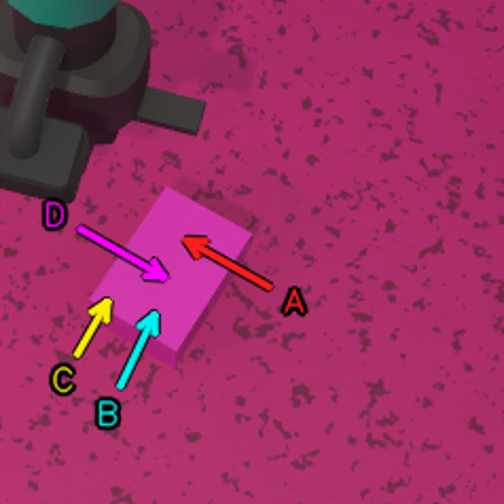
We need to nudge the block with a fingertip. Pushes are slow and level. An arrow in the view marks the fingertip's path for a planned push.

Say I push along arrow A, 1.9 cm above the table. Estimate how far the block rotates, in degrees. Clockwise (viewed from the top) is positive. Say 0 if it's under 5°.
-38
